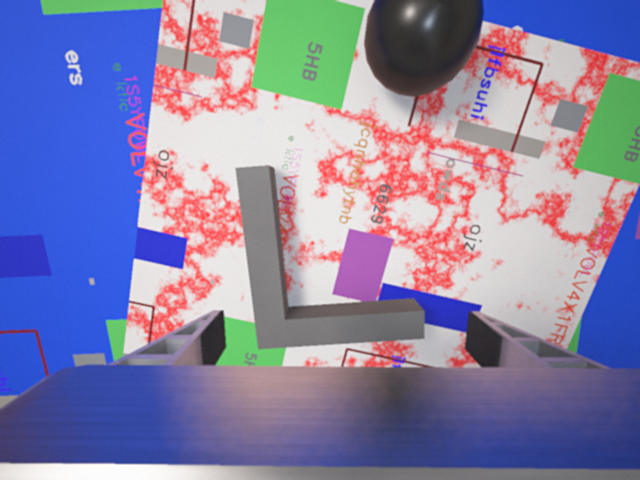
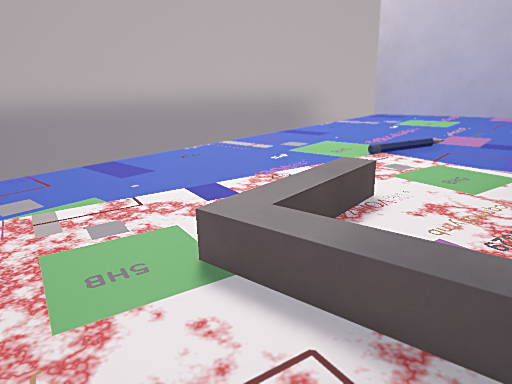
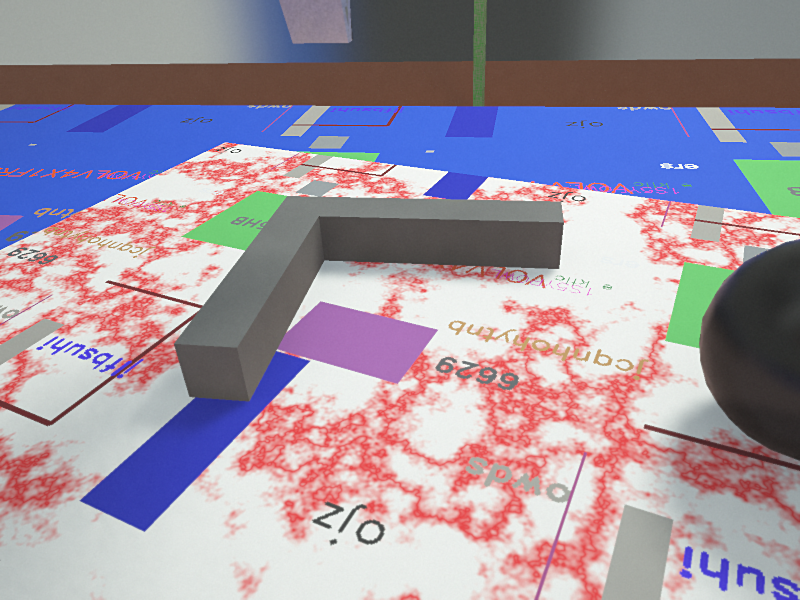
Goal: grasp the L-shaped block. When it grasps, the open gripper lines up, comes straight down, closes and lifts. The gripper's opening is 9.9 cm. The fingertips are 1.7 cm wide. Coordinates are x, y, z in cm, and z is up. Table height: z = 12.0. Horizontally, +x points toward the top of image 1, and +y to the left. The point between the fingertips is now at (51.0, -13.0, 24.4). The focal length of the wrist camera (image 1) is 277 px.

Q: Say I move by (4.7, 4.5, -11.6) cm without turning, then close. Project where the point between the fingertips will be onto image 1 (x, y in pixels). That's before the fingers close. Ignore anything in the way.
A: (277, 200)

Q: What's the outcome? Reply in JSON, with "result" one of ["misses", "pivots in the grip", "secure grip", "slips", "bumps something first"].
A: {"result": "secure grip"}

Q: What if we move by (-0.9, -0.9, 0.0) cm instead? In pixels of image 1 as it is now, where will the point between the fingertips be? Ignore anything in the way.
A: (366, 350)

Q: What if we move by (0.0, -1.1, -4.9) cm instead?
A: (356, 287)

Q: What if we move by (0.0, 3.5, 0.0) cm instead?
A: (261, 329)

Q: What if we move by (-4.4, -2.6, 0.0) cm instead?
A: (403, 421)
